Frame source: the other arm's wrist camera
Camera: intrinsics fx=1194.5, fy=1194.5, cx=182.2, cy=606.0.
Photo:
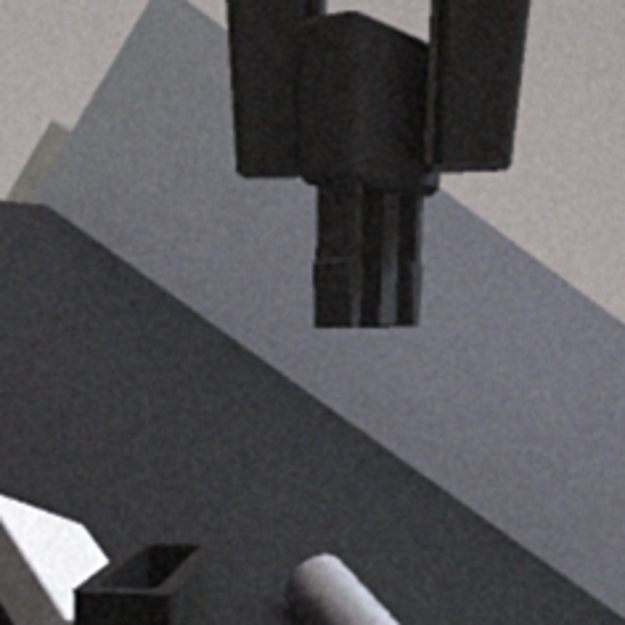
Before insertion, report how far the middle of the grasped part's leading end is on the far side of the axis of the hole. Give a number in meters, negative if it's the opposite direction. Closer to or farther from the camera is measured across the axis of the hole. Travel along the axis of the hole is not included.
0.0388

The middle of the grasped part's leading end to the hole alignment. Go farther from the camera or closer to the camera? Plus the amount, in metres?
closer, 0.0388 m

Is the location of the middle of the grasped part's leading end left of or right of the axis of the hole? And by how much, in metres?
right, 0.0249 m

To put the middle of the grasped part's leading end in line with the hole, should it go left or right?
left

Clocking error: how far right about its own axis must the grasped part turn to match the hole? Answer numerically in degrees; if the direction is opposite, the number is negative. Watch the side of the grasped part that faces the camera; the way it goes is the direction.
23.2

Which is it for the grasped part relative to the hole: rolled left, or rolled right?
left

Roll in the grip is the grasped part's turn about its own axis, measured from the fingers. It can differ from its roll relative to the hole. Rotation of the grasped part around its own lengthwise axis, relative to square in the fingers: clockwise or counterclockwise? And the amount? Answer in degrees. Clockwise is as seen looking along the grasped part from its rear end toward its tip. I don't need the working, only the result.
clockwise, 23.2°

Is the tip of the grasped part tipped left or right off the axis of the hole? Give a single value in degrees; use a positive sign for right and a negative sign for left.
0.0
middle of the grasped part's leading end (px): x=368, y=327
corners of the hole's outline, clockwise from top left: x=94, y=587, x=149, y=543, x=201, y=545, x=156, y=589
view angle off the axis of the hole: 78.5°
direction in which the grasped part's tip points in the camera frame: [0.01, 0.97, 0.23]
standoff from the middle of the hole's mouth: 0.0237 m
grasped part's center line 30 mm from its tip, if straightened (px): x=375, y=80
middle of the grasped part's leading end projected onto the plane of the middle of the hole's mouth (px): x=363, y=508
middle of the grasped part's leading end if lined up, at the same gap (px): x=149, y=332
